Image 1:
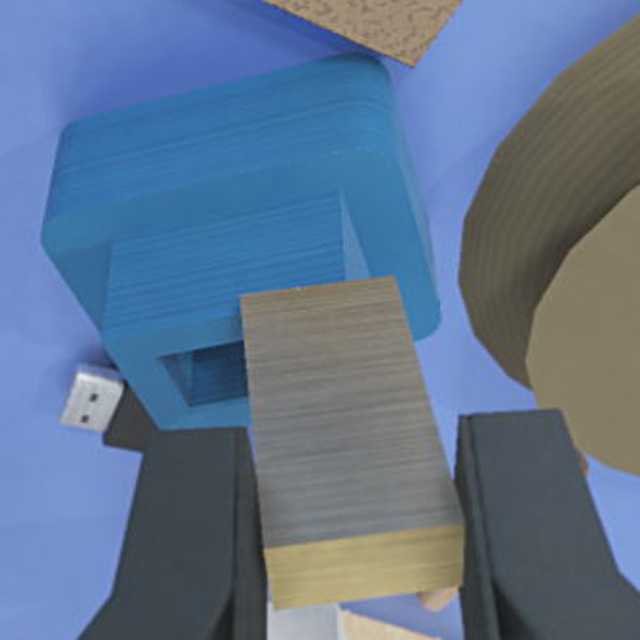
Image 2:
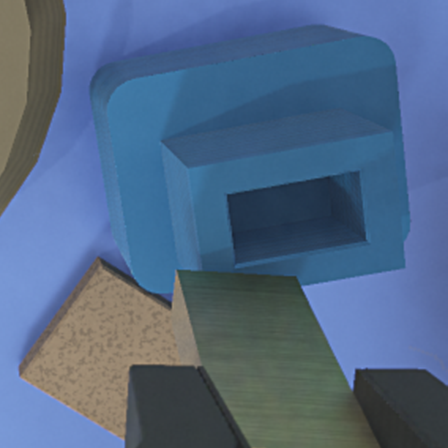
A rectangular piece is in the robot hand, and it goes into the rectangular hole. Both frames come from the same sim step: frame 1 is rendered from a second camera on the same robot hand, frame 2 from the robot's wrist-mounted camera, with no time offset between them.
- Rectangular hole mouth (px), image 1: (248, 371)
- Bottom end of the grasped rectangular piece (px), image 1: (320, 315)
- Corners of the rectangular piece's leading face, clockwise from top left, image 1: (239, 294), (394, 275), (396, 335), (248, 354)
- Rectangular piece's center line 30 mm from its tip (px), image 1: (352, 492)
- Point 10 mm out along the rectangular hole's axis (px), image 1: (247, 431)
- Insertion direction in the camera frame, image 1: [-0.01, -0.77, 0.64]
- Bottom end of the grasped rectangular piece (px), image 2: (232, 297)
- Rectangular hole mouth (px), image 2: (298, 218)
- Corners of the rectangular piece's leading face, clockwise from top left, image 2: (176, 269), (296, 276), (287, 325), (170, 318)
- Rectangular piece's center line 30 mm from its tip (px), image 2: (277, 425)
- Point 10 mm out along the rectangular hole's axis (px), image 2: (323, 239)
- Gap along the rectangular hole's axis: 2.0 mm
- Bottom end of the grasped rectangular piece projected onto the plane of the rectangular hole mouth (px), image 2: (228, 292)
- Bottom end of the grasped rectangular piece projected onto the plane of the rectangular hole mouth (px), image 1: (319, 303)
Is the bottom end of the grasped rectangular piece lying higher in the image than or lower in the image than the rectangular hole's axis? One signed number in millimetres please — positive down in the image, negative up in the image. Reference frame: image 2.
+13.1
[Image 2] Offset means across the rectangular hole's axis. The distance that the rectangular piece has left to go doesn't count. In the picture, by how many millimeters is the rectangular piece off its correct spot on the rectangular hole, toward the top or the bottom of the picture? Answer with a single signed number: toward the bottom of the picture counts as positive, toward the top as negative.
+13.1 mm
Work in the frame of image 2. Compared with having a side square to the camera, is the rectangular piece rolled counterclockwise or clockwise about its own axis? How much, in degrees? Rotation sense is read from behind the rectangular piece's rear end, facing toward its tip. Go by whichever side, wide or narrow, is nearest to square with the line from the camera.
Clockwise, 22.9°
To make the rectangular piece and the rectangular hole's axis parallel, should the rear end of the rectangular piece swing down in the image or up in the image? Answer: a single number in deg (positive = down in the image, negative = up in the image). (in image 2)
-10.5
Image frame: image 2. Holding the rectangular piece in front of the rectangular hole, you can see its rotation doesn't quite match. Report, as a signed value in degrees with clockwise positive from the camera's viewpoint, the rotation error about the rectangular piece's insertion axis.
+11.6 degrees
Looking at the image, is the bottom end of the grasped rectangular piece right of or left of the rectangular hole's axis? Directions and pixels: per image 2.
Left
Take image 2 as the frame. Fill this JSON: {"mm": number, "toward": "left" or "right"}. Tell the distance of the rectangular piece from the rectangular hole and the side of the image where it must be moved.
{"mm": 10.8, "toward": "right"}
